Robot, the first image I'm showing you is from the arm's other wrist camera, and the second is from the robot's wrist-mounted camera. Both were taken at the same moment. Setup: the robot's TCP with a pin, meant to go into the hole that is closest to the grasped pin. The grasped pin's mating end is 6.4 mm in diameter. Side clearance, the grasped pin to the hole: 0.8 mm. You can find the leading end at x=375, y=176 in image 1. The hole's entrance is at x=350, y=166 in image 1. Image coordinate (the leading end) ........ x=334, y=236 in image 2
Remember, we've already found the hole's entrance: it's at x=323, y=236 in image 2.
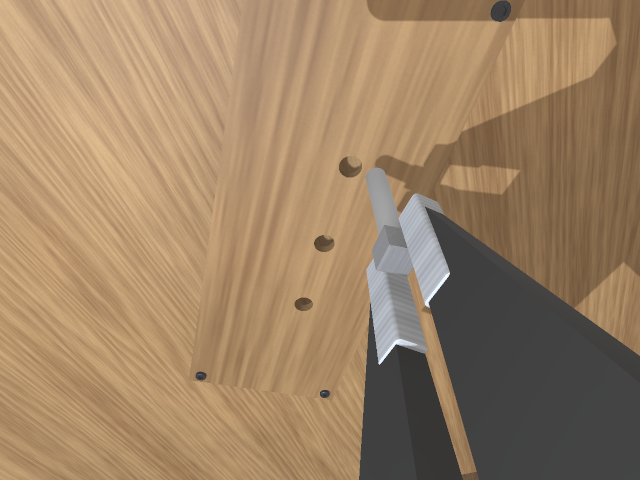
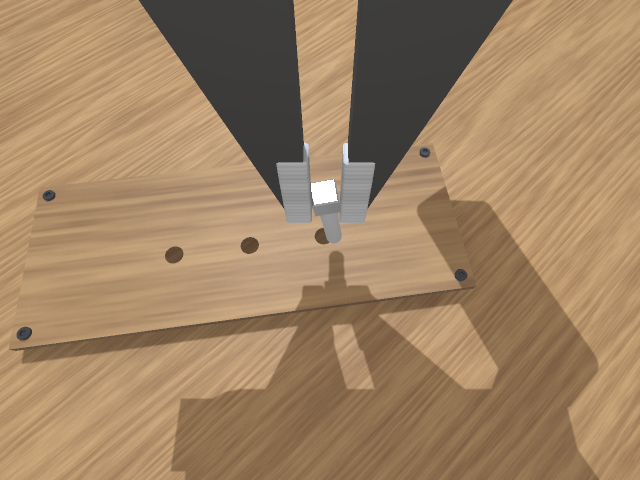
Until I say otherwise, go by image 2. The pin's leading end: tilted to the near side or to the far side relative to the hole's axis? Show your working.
Leading end at x=334, y=236
30 mm back along its center line: x=326, y=204
If it were straight, that would be at x=335, y=200
The difference has a component of 4.3 px to the near side
At about 2.6 px/mm, that's 4.3 / 2.6 = 1.7 mm
Its tail end leans asin(1.7 / 30) = 3° that way, so its leading end points to the far side
Final answer: Far side

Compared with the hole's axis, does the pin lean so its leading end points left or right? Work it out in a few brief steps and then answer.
Leading end at x=334, y=236
30 mm back along its center line: x=326, y=204
If it were straight, that would be at x=335, y=200
The difference has a component of 9.0 px left
At about 2.96 px/mm, that's 9.0 / 2.96 = 3.0 mm
Its tail end leans asin(3.0 / 30) = 6° that way, so its leading end points right
Final answer: Right

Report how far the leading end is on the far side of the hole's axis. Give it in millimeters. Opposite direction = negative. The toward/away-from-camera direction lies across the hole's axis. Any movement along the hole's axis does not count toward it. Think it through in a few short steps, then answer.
Image 2: leading end at x=334, y=236, hole at x=323, y=236
Image 1: leading end at x=375, y=176, hole at x=350, y=166
Let g be the gap along the axis, d the offset away from image 2's camera, and s the offset to the right in image 2
s ≈ 4.4 mm
In image 2 it looks -0.1 mm out along the axis: 0.41 g + 0.91 d - 0.03 s = -0.1
In image 1 it looks 4.8 mm out along the axis: 0.4 g - 0.58 d - 0.71 s = 4.8
Solving: g = 12.0 mm, d = -5.4 mm
Final answer: -5.4
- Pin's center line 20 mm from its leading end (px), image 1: x=386, y=214
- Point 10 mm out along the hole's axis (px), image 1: x=353, y=179
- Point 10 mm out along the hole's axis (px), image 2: x=323, y=226
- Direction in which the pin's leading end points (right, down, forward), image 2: [0.10, 0.35, 0.93]
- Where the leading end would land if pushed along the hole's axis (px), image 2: x=333, y=247
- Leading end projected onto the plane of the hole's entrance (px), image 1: x=370, y=161

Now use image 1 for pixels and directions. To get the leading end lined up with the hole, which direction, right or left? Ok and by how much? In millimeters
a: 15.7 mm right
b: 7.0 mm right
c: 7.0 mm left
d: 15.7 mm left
c

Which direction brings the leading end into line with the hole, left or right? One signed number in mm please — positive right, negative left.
-7.0
